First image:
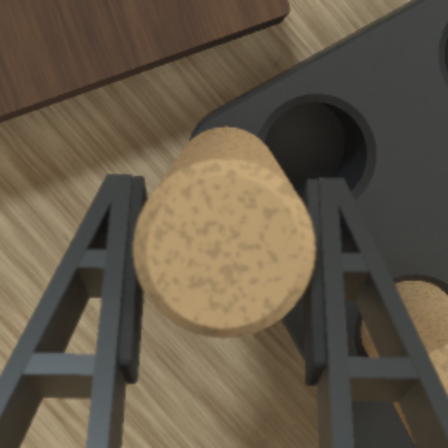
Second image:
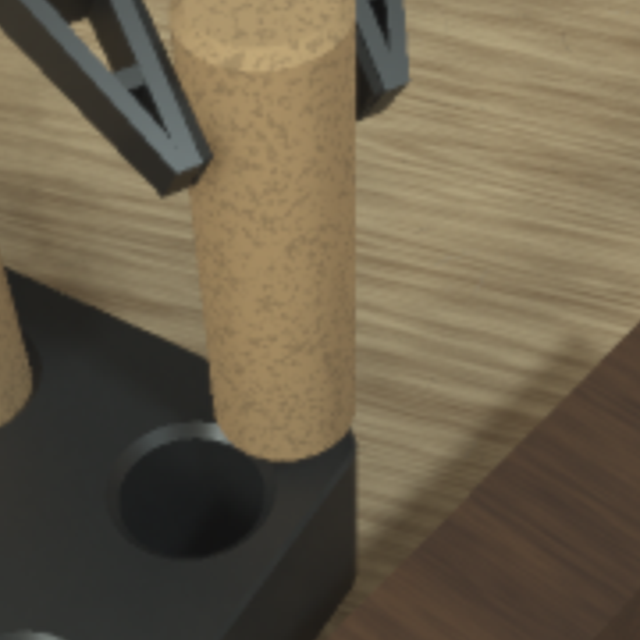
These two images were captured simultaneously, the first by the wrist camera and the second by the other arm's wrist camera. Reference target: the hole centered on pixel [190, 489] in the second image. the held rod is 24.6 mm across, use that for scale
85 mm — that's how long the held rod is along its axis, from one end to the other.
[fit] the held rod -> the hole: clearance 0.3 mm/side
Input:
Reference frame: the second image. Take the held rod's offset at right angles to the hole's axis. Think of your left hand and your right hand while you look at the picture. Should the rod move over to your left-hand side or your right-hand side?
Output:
It should move over to the left-hand side.
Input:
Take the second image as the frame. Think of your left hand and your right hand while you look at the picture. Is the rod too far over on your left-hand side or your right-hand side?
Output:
It's too far over on the right-hand side.
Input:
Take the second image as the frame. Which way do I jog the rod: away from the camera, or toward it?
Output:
toward
